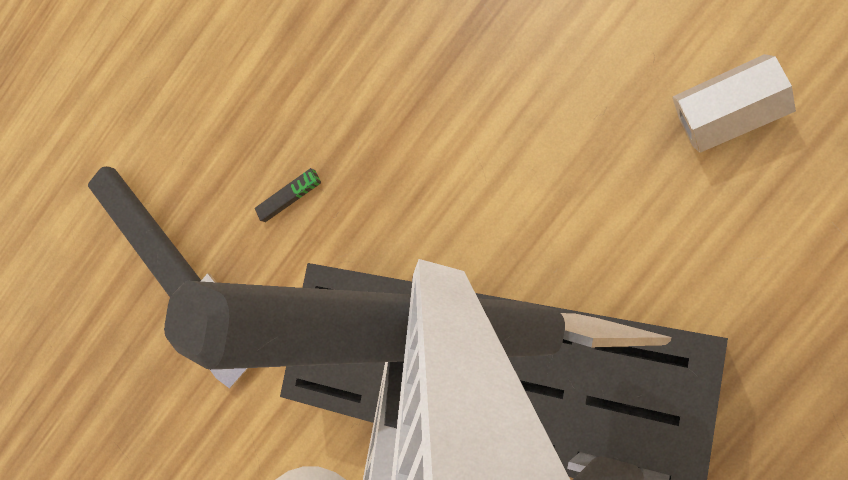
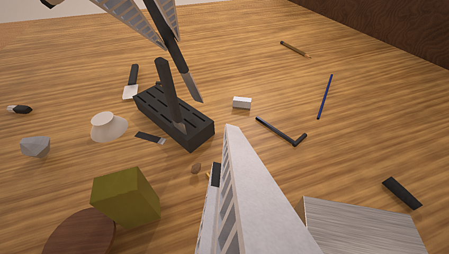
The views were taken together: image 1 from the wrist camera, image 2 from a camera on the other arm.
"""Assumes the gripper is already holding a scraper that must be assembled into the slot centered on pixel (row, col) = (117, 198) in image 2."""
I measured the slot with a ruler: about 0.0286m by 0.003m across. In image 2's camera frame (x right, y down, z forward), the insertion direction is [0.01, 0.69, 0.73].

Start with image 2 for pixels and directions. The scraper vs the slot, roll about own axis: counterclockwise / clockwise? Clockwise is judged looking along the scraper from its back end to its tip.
Clockwise
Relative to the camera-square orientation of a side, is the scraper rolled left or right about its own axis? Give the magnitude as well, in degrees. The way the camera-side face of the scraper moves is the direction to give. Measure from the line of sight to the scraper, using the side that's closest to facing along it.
Right, 24°
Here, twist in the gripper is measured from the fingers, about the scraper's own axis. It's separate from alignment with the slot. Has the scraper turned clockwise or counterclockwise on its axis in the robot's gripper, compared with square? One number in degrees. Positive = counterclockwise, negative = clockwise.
21
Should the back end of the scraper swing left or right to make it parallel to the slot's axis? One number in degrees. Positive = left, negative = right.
-16
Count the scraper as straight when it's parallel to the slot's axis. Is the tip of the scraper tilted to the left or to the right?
The tip is tilted to the right.
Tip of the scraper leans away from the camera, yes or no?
No
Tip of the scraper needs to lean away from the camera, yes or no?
Yes
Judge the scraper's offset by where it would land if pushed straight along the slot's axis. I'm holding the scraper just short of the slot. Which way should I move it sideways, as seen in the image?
Left.
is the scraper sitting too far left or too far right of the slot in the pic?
too far right
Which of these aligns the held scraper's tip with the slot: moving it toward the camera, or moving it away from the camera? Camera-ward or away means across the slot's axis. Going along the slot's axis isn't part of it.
Toward
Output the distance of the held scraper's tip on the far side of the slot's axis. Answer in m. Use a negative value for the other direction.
0.0054
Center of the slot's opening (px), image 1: (640, 353)
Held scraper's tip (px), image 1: (631, 328)
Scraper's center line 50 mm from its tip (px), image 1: (533, 327)
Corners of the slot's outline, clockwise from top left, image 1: (595, 340), (689, 358), (687, 367), (594, 349)
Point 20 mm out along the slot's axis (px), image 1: (635, 353)
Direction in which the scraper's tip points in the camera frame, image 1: [0.68, 0.10, 0.73]
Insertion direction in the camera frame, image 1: [0.37, 0.16, 0.92]
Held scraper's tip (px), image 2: (199, 101)
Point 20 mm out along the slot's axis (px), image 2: (197, 107)
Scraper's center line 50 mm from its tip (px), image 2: (183, 70)
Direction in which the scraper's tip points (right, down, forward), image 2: [0.33, 0.76, 0.56]
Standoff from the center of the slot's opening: 0.0251 m
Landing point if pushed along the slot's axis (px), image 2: (201, 114)
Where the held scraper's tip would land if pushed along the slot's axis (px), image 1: (638, 331)
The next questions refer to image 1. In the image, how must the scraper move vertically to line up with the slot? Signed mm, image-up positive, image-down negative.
-7.0 mm
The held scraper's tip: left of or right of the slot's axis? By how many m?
Left, 0.0004 m
